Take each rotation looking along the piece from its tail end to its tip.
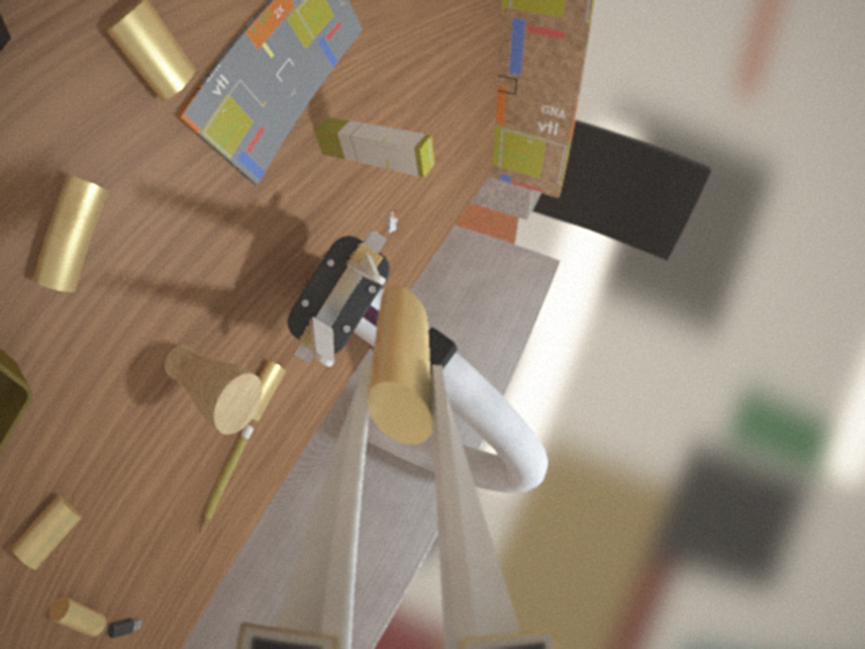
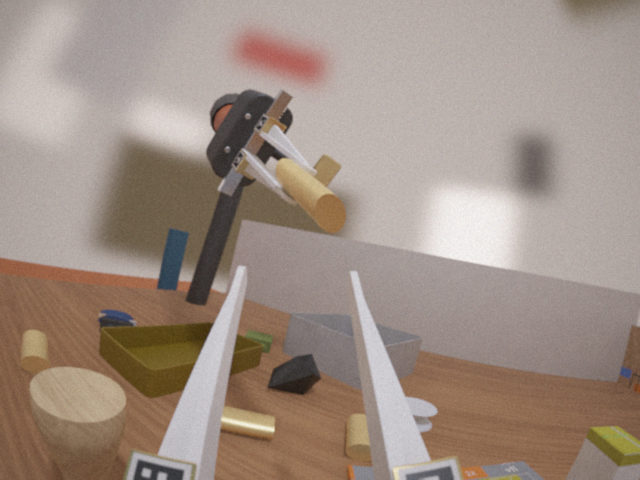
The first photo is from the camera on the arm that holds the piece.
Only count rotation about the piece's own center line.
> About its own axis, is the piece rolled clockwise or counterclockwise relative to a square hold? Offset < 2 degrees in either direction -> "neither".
counterclockwise
